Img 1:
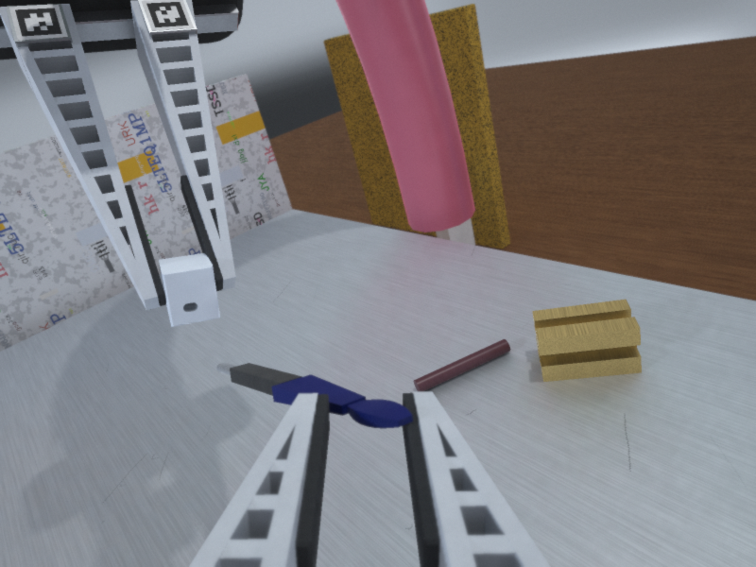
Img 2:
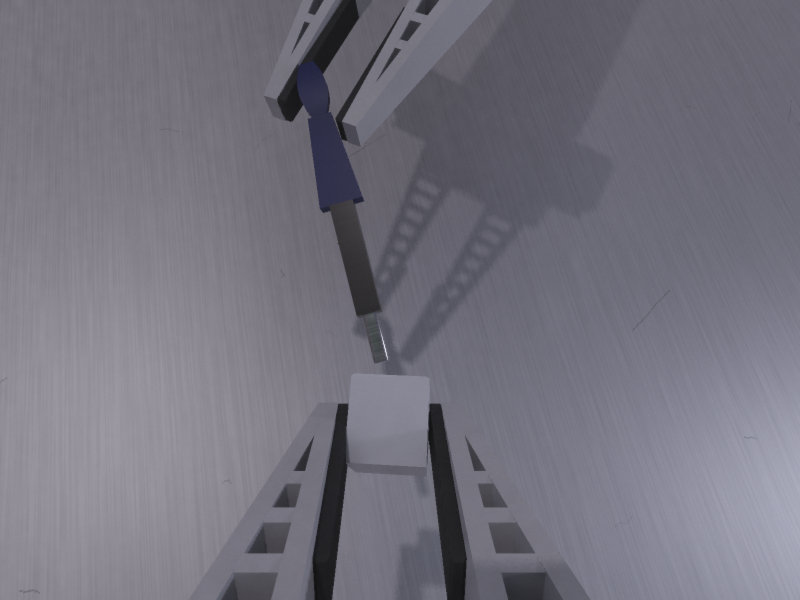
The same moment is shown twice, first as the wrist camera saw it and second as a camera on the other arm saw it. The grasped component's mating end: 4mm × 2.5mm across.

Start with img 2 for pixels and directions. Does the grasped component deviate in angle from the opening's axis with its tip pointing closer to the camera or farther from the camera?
farther
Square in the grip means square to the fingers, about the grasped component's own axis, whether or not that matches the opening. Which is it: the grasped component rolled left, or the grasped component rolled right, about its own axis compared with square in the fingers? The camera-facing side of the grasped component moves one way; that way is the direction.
right
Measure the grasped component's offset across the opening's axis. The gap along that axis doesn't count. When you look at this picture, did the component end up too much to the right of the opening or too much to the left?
left
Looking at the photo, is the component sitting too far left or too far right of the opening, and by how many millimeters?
Too far left, 4 mm
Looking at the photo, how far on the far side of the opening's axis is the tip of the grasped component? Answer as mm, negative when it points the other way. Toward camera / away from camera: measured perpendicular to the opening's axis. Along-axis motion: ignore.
18
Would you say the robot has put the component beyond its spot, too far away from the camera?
Yes
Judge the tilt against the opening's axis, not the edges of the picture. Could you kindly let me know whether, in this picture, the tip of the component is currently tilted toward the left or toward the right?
The tip is tilted toward the right.
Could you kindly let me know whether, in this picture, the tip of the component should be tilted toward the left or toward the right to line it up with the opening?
The tip should be tilted toward the left.
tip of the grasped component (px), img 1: (222, 367)
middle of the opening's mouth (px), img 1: (190, 307)
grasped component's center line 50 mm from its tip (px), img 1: (311, 393)
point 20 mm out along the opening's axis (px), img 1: (198, 330)
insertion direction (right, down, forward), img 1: [-0.40, -0.29, 0.87]
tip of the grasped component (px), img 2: (382, 362)
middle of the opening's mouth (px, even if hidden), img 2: (399, 389)
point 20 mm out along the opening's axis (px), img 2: (404, 301)
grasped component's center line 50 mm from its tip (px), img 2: (334, 175)
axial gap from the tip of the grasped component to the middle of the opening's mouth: 11 mm
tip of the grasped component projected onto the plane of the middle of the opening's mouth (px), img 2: (379, 405)
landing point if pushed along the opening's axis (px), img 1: (217, 353)
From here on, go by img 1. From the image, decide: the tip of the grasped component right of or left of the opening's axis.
right
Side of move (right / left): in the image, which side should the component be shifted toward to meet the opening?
Left
